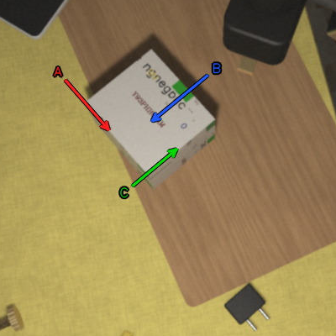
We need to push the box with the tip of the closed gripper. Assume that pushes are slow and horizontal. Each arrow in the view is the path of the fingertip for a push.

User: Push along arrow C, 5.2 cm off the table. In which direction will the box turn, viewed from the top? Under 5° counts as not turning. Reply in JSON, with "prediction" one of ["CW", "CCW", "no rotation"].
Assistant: {"prediction": "CCW"}
